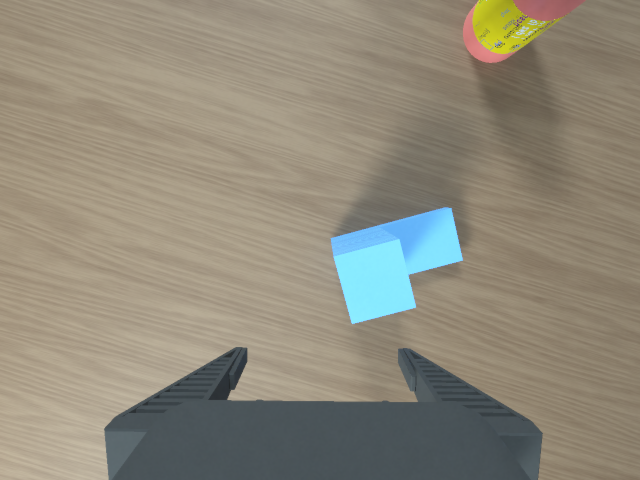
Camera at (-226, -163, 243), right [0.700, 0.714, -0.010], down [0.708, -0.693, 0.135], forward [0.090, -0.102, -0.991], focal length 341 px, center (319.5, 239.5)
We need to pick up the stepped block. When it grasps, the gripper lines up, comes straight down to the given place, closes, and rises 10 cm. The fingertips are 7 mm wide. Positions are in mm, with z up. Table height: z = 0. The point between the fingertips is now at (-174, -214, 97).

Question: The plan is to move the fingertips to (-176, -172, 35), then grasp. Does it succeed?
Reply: Yes

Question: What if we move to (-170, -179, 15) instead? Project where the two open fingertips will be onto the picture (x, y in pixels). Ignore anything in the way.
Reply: (314, 268) and (413, 269)
